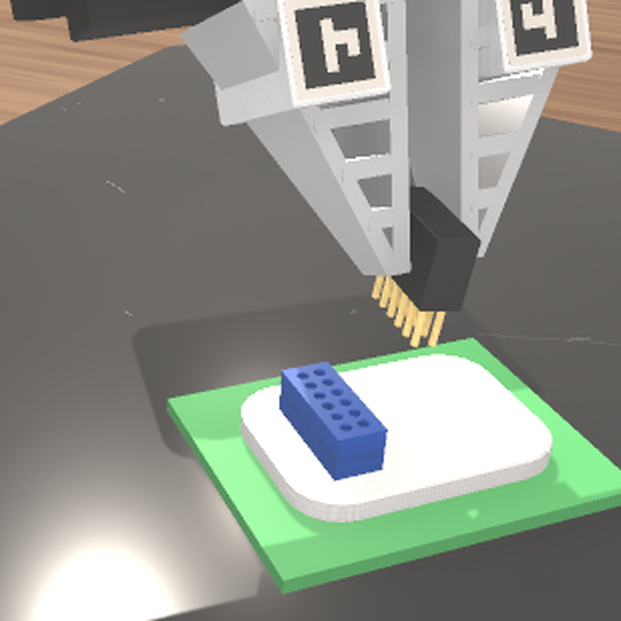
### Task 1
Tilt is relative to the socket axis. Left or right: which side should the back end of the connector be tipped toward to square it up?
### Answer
Left
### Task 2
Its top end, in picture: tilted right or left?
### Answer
right
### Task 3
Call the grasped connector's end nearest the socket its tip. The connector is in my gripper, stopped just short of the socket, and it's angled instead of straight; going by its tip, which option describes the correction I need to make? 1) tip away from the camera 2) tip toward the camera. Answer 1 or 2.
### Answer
1
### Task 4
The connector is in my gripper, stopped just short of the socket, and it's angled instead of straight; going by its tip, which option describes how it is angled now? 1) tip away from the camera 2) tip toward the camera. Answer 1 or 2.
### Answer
2
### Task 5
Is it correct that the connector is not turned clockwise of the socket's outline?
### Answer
No
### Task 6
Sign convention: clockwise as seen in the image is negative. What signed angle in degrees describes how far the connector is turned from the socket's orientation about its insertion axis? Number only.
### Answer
-5.7
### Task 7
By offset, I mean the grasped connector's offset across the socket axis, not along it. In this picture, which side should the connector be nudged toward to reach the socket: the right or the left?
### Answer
It should be nudged toward the left.
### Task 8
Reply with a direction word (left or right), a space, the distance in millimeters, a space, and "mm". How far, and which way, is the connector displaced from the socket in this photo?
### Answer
right 11 mm
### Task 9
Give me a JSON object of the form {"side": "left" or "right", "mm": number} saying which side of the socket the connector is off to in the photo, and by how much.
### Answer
{"side": "right", "mm": 11}
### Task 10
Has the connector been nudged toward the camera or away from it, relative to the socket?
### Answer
Away from it
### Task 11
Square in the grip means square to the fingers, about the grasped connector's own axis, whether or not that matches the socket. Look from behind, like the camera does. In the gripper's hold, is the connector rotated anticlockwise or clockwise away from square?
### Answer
It's rotated clockwise by 5.6 degrees.
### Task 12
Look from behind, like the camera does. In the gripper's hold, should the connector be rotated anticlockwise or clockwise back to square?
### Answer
It should be rotated anticlockwise by 5.6 degrees.
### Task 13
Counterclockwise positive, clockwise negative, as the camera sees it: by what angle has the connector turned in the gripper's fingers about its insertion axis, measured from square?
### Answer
-5.6°
